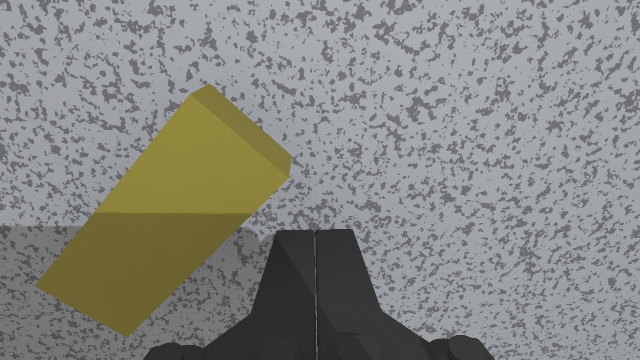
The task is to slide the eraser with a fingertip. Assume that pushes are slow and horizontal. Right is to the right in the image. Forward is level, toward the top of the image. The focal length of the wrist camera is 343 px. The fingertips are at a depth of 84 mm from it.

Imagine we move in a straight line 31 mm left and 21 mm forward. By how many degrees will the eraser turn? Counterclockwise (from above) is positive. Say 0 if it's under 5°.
43

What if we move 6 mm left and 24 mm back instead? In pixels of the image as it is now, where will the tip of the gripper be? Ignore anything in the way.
[294, 331]
